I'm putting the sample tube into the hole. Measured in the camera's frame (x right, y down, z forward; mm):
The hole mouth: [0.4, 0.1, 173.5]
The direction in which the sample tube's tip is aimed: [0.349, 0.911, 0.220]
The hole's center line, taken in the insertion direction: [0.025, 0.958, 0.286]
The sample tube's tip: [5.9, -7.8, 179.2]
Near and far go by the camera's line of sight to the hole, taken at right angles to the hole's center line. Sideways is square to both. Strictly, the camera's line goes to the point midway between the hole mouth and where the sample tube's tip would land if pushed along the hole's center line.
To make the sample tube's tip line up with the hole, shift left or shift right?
Left

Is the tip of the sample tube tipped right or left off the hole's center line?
Right

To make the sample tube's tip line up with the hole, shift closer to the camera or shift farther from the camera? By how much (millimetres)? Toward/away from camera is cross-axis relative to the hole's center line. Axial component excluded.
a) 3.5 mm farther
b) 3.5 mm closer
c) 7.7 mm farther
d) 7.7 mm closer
d

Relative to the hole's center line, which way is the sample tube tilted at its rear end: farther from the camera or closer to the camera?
Farther
